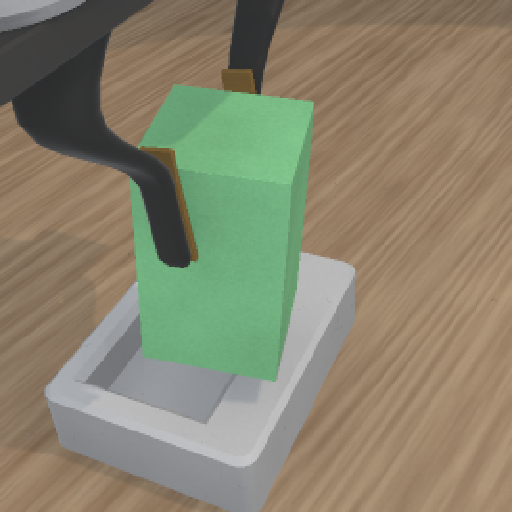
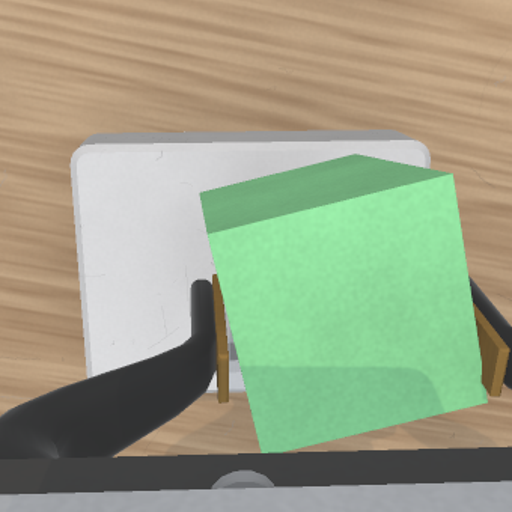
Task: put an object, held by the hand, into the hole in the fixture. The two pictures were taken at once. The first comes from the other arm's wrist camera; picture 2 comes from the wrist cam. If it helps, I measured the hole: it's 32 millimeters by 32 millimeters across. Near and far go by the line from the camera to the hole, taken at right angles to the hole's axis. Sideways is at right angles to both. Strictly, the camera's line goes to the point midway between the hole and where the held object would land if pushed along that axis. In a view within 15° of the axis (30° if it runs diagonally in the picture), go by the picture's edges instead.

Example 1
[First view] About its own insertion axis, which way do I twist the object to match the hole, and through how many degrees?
Clockwise, through 13 degrees.
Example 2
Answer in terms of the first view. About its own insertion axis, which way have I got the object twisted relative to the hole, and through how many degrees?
Counterclockwise, through 13 degrees.
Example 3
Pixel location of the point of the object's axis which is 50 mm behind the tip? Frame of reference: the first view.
[227, 141]
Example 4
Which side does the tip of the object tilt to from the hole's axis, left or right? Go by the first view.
left
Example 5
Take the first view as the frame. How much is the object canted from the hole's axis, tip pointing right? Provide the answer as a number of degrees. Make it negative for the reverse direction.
-5
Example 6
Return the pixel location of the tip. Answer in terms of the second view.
[293, 250]
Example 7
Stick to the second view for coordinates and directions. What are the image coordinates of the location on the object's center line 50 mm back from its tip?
[348, 316]
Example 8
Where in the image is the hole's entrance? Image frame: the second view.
[305, 293]
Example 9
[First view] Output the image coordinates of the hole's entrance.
[174, 348]
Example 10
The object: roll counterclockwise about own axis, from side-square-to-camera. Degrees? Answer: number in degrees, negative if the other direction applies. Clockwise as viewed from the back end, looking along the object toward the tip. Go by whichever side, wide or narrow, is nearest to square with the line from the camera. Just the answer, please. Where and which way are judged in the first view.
-12
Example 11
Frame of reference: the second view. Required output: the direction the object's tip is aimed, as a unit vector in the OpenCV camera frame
[-0.04, -0.26, 0.96]
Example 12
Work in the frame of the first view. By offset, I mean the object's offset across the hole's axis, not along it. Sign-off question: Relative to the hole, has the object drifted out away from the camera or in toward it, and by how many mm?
In toward the camera, 3.2 mm
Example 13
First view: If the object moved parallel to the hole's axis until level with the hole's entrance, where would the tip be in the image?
[226, 350]
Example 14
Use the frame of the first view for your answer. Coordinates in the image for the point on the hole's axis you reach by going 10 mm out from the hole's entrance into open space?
[169, 318]
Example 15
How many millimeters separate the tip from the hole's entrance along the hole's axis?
9.5 mm
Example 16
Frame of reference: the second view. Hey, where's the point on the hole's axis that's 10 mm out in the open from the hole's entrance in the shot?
[313, 310]
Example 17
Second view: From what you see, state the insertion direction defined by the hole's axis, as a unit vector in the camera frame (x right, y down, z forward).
[-0.04, -0.37, 0.93]
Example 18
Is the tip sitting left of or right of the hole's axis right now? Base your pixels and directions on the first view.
right
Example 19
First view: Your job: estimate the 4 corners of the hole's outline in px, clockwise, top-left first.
[150, 292], [260, 322], [202, 415], [83, 375]
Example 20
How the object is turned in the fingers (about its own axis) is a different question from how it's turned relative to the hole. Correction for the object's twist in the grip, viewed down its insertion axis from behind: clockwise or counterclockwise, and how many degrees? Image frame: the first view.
Clockwise 13°
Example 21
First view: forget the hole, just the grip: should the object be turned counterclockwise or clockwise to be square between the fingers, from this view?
clockwise
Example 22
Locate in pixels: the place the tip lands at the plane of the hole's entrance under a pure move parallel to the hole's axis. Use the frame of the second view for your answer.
[287, 237]
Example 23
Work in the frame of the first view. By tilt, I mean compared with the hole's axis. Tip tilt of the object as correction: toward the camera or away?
As correction, the tip should be tilted 4° toward the camera.
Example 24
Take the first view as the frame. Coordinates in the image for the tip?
[223, 321]
